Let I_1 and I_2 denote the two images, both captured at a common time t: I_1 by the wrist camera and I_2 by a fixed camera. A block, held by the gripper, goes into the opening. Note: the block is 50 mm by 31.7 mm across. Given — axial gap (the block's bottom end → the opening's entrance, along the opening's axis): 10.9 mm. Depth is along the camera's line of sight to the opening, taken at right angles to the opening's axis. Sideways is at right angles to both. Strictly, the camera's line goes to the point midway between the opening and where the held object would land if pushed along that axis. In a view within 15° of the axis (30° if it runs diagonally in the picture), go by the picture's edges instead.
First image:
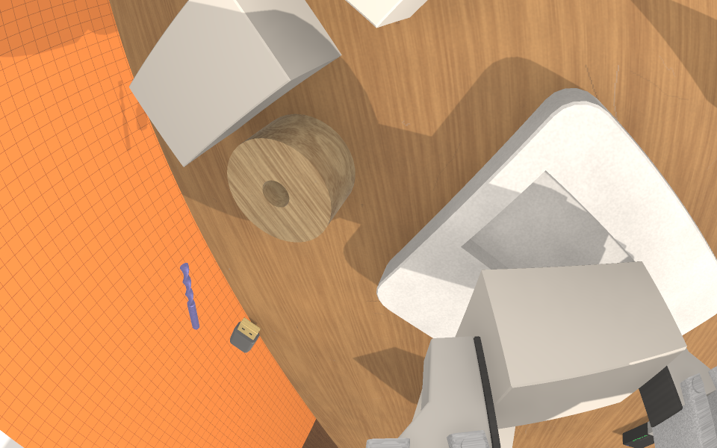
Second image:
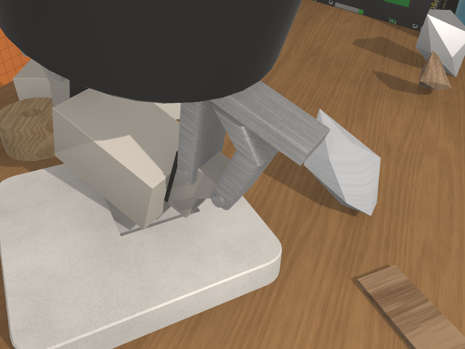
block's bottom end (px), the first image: [549, 303]
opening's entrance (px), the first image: [562, 264]
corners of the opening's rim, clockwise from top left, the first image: [460, 246], [545, 170], [650, 279], [569, 330]
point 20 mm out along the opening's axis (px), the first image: [567, 318]
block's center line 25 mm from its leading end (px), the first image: [577, 385]
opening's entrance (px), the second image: [142, 187]
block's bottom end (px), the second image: [126, 171]
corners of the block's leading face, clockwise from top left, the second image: [55, 156], [111, 121], [193, 186], [143, 230]
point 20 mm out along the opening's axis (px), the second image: [137, 150]
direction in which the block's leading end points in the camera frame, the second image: [-0.26, 0.61, 0.75]
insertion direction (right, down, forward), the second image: [-0.01, 0.80, 0.60]
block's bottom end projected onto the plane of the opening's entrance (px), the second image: [129, 191]
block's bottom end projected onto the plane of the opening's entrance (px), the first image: [548, 275]

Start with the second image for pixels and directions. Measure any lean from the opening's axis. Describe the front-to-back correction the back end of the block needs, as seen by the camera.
Leaning away from the camera

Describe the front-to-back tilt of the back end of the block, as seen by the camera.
Leaning toward the camera

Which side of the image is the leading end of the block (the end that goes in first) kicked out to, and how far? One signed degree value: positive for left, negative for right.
10°

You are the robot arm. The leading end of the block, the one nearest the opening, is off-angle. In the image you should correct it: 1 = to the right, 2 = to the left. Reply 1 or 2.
1

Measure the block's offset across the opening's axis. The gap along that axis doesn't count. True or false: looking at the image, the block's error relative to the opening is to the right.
False

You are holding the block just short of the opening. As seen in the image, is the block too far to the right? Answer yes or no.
No

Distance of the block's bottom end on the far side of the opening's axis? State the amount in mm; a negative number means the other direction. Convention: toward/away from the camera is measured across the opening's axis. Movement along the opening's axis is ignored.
-1.6

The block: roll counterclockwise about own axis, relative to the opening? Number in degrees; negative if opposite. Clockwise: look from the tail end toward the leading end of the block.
29

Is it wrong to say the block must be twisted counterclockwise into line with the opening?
Yes

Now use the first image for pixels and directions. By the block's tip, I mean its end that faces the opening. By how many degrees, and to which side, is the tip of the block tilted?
16° to the left

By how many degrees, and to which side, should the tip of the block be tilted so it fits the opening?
16° to the right
